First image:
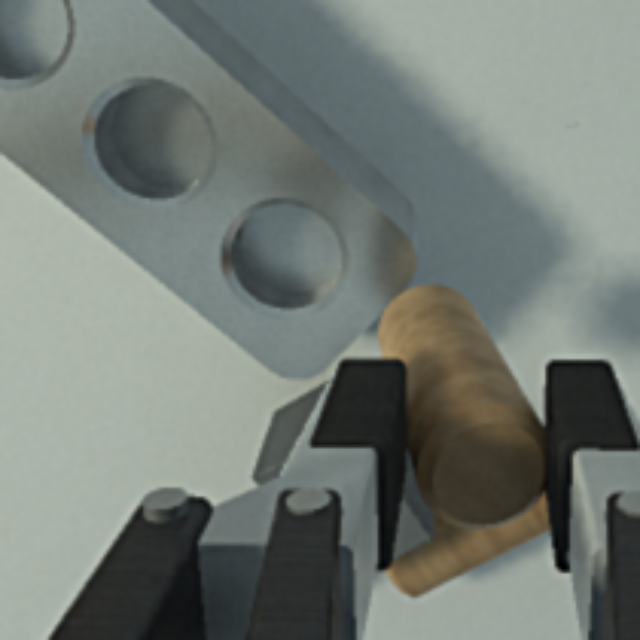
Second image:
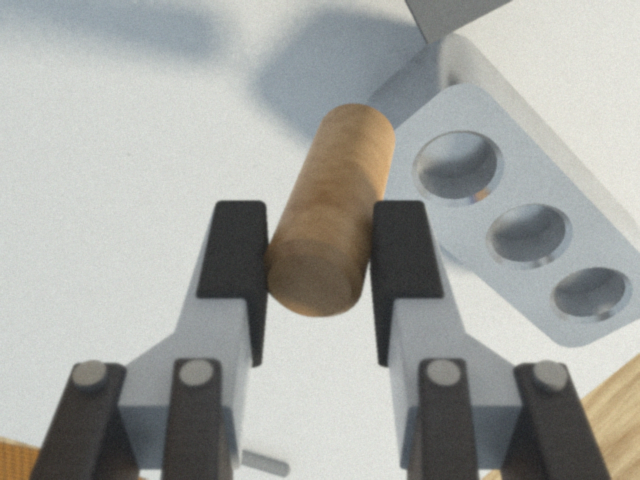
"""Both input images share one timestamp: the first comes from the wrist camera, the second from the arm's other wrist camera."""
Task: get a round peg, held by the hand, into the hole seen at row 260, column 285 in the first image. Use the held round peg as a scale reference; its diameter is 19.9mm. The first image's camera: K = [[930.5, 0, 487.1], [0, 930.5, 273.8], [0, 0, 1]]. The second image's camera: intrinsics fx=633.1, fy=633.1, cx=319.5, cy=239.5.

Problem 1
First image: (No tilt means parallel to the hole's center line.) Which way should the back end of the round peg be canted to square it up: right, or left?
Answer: It should be canted left.
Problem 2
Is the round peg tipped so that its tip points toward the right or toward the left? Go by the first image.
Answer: Its tip points toward the left.
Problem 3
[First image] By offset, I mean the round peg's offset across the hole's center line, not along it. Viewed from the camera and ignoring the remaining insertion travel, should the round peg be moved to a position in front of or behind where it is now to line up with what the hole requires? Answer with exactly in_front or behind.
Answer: in_front
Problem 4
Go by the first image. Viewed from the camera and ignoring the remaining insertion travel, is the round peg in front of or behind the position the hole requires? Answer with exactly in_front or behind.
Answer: behind
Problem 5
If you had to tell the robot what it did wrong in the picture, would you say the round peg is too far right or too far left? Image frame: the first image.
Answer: I'd say it's too far right.
